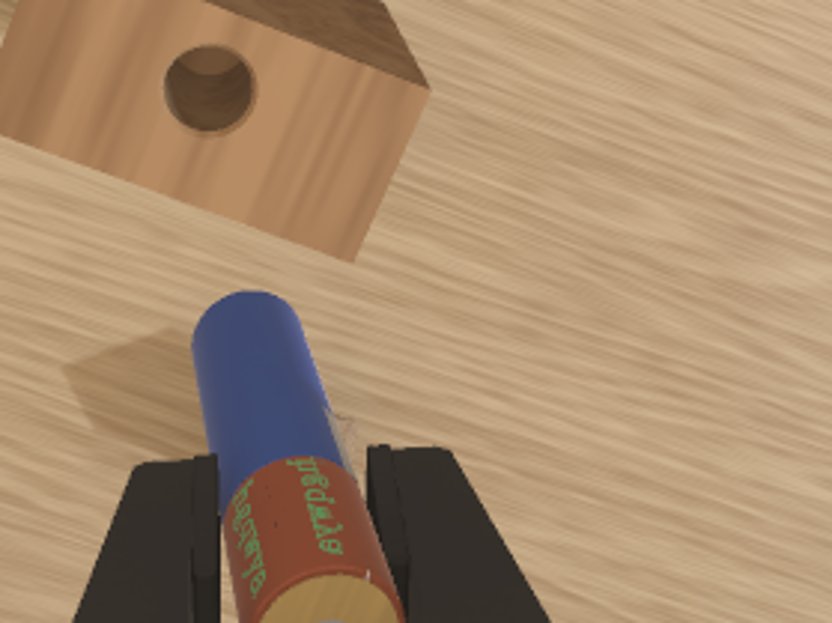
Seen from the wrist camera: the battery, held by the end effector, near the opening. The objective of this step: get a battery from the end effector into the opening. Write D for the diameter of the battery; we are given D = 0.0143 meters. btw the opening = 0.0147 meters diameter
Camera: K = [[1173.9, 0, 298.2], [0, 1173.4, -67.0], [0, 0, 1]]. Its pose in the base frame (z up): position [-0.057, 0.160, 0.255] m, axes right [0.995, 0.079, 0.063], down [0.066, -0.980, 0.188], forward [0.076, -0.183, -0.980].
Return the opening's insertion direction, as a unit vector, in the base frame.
[0.00, 0.00, -1.00]
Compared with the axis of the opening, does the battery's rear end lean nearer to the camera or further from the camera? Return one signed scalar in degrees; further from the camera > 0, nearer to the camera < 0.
0
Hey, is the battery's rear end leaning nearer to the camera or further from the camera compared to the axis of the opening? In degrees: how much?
0°
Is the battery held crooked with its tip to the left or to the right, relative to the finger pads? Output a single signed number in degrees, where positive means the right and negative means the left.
-7
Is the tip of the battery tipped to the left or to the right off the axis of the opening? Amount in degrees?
Left, 7°
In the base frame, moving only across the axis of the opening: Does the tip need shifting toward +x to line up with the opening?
No
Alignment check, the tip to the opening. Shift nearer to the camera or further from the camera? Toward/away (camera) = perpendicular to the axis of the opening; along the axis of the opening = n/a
Nearer
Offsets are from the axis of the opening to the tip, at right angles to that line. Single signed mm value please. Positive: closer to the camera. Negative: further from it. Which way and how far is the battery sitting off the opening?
-18
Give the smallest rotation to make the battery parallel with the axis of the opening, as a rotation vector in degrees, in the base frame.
[0, -7, 0]
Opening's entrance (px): x=208, y=90
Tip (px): x=247, y=340
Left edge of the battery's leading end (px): x=191, y=345
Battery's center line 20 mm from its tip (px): x=271, y=434
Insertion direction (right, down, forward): [-0.06, -0.19, 0.98]
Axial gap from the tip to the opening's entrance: 47 mm
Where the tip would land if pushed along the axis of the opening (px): x=241, y=191
